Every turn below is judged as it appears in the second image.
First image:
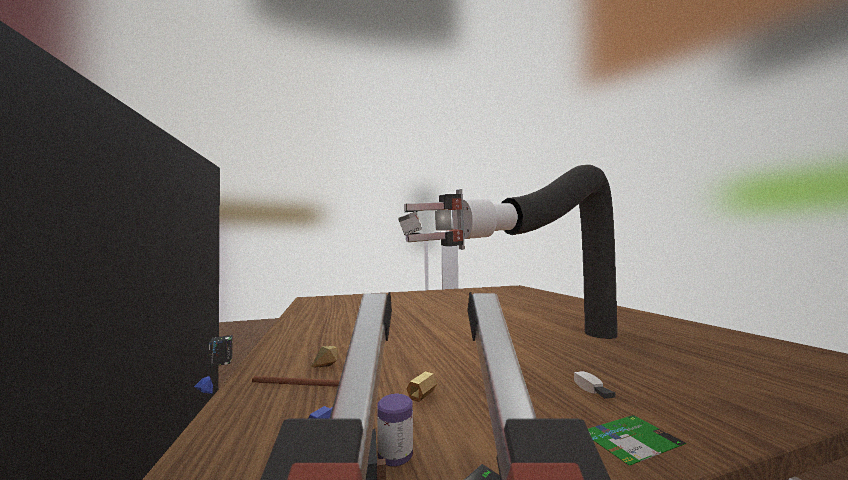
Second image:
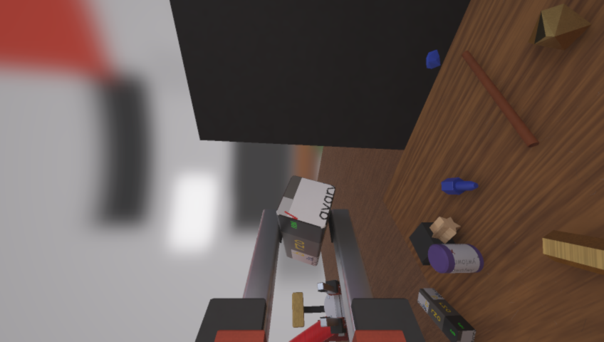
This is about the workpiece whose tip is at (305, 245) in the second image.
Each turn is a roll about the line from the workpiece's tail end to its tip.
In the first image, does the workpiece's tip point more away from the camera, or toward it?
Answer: toward

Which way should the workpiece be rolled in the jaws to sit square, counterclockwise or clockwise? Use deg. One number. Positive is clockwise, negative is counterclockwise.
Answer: -18
